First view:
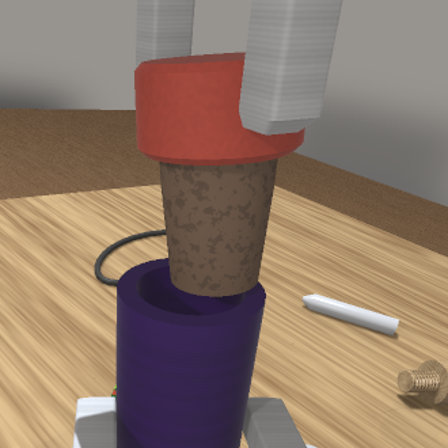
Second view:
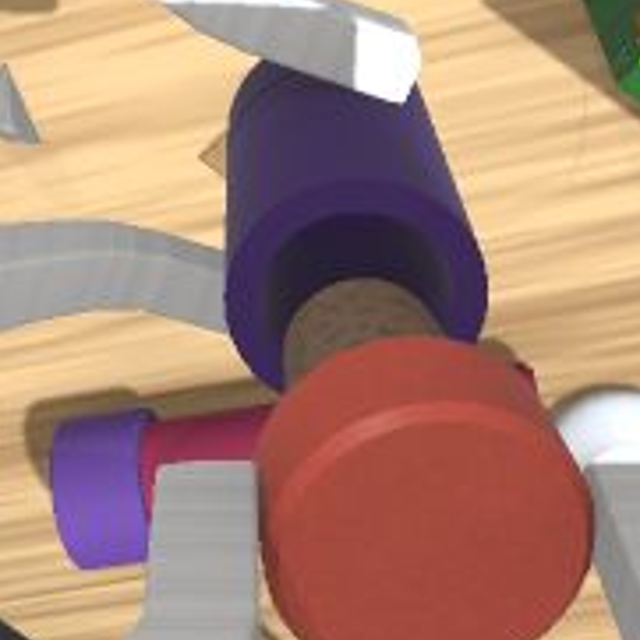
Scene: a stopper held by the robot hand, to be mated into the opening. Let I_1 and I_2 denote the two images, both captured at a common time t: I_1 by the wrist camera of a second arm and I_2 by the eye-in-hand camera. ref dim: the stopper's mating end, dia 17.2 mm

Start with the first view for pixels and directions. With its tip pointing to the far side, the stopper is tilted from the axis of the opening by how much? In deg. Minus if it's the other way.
-2

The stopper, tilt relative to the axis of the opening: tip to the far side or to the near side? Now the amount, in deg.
2° to the near side

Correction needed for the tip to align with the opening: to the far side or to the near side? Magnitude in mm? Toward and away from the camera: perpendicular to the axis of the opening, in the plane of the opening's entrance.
2.9 mm to the near side

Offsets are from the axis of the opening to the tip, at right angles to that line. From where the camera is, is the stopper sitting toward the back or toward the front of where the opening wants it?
back

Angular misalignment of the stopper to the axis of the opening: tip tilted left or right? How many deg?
4° right

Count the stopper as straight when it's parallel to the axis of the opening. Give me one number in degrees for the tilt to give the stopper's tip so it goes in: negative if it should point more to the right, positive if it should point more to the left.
+4°

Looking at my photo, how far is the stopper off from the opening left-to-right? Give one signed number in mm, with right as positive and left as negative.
+3.7 mm

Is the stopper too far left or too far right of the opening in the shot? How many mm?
Right, 3.7 mm
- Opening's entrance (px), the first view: (190, 287)
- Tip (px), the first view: (213, 277)
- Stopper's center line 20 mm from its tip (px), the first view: (217, 155)
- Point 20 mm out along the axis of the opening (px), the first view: (201, 166)
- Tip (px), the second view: (360, 349)
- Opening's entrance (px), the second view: (356, 300)
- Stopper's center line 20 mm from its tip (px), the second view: (399, 460)
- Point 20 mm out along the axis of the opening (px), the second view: (375, 414)
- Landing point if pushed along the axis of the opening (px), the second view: (359, 345)
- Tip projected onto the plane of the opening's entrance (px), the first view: (213, 282)
